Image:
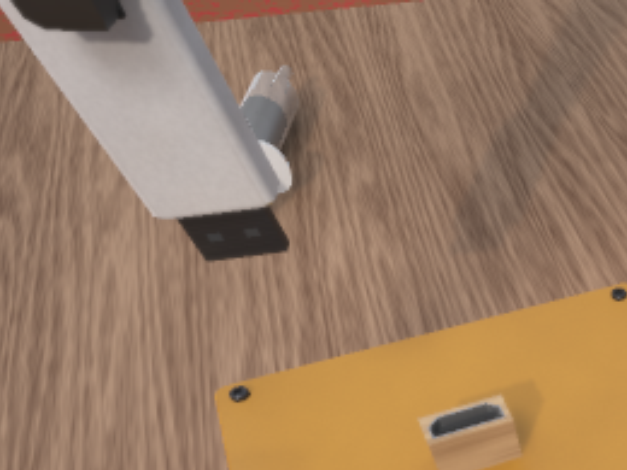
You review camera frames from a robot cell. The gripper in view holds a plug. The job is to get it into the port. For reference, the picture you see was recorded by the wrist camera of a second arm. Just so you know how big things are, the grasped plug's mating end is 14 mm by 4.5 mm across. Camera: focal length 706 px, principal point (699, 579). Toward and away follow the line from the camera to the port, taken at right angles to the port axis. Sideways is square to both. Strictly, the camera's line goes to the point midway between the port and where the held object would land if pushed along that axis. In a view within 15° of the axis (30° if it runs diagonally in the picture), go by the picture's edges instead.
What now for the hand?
Tilt the plug's rear end 5° to the right, pivoting on its leading end. Twist it 17° anticlockwise, as seen from its rear end. Shift the plug 24 mm to the right and 25 mm toward the viewer. Then slide it straight in.
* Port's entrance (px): (465, 419)
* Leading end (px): (250, 249)
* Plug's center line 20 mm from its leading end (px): (174, 130)
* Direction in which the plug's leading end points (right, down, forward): [0.03, 0.51, 0.86]
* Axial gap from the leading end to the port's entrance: 29 mm
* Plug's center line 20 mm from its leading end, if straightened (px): (186, 128)
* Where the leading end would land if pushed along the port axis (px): (317, 377)
